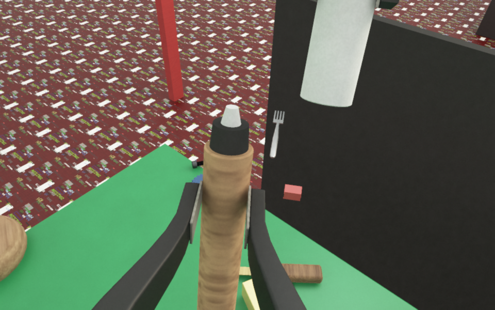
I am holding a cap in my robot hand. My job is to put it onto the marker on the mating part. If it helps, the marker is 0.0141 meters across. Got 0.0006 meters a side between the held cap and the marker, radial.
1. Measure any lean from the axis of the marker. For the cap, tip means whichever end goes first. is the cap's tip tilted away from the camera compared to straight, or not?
no
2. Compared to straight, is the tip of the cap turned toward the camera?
Yes
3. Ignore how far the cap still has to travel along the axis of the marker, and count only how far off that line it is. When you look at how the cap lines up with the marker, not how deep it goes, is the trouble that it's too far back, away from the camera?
Yes
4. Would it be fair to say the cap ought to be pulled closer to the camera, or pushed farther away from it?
pulled
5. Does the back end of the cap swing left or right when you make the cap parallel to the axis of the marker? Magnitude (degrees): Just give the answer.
1° left
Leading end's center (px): (325, 100)
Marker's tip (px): (232, 106)
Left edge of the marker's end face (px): (226, 106)
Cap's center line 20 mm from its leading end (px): (338, 39)
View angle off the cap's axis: 79°
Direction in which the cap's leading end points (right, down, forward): [-0.13, 0.92, 0.36]
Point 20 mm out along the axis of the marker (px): (237, 46)
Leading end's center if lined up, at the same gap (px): (233, 93)
